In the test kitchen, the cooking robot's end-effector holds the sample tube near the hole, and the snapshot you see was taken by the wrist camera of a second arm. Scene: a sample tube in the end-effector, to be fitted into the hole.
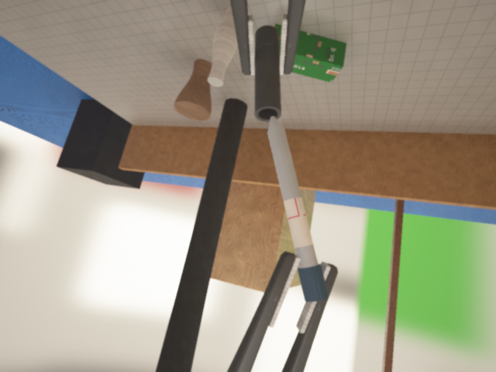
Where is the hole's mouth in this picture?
[267, 114]

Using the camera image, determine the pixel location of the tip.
[272, 117]

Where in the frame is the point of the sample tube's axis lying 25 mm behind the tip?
[284, 165]

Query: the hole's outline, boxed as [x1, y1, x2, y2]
[258, 108, 277, 119]

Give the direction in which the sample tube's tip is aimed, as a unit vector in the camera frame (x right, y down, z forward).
[-0.20, -0.95, 0.23]

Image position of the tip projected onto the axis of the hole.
[268, 122]

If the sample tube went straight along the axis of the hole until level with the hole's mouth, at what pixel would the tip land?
[272, 109]

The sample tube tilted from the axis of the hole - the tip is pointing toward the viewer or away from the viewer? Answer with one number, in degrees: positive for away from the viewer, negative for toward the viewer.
-7

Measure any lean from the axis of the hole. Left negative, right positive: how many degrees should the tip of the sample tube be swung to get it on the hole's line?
11°

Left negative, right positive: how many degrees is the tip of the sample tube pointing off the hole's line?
-11°

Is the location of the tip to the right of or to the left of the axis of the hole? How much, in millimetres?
Right, 2.3 mm

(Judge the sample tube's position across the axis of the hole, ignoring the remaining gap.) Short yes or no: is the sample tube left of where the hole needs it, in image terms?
No

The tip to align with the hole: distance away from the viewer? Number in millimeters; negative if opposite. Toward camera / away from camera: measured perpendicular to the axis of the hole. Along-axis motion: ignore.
4.0
